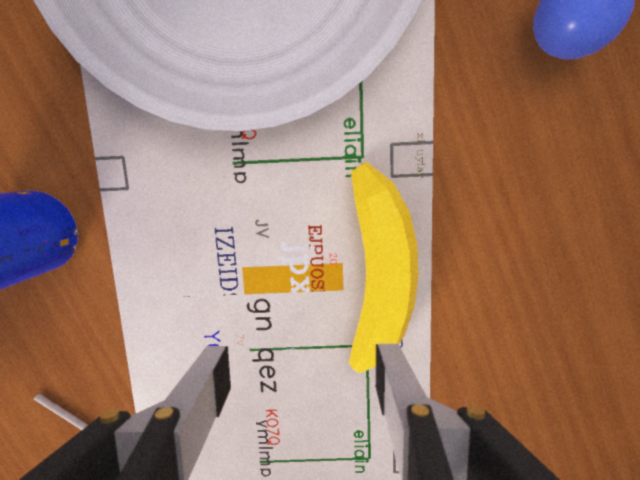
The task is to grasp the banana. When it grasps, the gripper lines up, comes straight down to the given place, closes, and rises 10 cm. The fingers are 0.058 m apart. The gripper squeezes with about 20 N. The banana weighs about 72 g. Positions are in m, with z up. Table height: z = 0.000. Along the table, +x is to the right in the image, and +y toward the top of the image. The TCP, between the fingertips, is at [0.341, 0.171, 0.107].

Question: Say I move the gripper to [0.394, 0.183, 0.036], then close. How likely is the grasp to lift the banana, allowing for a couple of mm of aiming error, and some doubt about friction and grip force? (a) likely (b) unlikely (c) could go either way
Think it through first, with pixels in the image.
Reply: Open fingertips: [351, 283] and [451, 281]
Their height above the table: 0.036 m
Way in: clear.
Between the pads: nothing. They close 0.007 m short of it.
Answer: b

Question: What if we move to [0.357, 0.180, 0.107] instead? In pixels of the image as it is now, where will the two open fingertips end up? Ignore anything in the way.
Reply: [270, 345] and [418, 343]

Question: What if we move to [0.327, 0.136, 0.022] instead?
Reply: [243, 346] and [333, 344]

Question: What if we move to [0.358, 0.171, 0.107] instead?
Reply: [273, 367] and [419, 365]

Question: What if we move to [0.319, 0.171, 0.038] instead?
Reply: [222, 304] and [322, 303]

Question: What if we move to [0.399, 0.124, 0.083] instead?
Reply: [367, 430] and [488, 429]

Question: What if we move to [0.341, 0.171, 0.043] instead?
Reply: [257, 307] and [360, 306]

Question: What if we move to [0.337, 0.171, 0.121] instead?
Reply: [207, 388] and [368, 386]

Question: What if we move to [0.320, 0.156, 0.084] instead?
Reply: [199, 369] and [323, 367]
